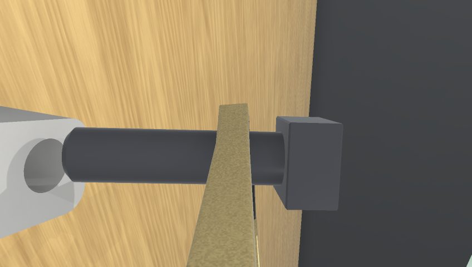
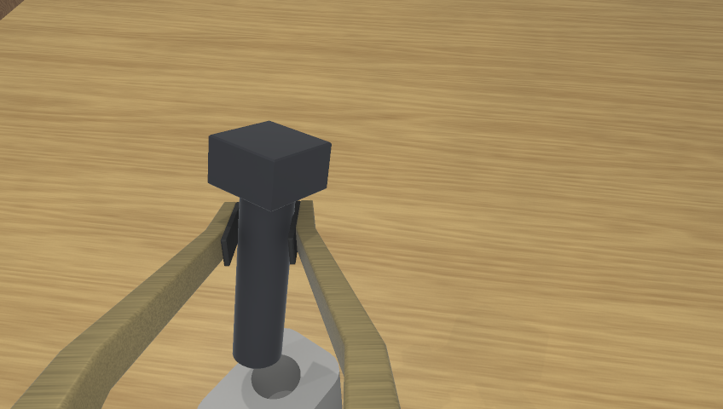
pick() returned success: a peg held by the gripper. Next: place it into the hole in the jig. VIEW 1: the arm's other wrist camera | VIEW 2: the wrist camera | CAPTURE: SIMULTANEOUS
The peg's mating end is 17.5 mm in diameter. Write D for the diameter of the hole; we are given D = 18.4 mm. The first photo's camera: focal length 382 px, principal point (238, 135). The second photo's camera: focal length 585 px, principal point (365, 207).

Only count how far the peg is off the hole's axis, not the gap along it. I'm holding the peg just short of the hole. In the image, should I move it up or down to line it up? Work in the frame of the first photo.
down

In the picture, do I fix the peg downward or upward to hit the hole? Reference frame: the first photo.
Fix it downward in the picture.

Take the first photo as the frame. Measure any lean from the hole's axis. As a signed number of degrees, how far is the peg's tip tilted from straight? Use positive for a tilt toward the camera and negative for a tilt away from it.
+19°

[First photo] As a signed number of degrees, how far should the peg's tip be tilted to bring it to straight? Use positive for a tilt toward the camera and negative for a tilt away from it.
-19°

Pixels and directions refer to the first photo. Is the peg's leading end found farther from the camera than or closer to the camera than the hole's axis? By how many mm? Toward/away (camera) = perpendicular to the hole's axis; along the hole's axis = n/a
3.5 mm closer

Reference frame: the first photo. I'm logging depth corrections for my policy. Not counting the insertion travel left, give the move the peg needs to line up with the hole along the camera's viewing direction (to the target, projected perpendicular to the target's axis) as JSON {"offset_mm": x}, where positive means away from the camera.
{"offset_mm": 3.5}

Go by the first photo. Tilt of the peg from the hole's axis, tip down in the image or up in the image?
Down

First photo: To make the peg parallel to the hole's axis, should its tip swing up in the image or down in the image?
Up
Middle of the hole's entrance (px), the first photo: (47, 165)
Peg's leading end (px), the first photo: (70, 154)
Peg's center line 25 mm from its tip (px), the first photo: (149, 156)
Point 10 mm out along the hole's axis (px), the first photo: (71, 171)
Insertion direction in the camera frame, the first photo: [-0.94, -0.15, 0.30]
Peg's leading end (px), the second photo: (257, 356)
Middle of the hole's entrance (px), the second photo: (276, 376)
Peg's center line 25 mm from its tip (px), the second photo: (260, 298)
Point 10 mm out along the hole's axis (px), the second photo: (272, 362)
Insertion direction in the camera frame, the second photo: [0.01, 0.70, 0.71]
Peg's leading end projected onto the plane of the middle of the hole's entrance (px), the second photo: (261, 371)
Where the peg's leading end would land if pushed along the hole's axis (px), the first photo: (43, 148)
